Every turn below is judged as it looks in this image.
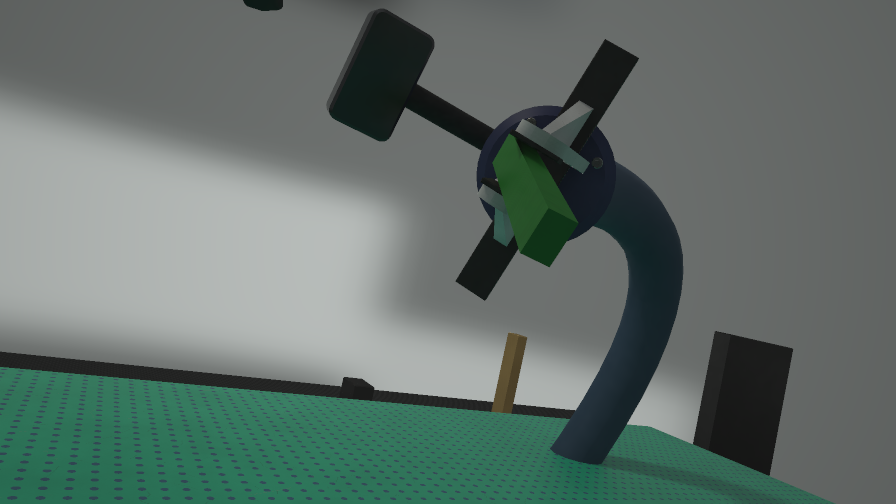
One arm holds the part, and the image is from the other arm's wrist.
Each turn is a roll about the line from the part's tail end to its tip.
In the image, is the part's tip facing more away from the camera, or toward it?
Toward
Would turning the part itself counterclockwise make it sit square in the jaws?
No
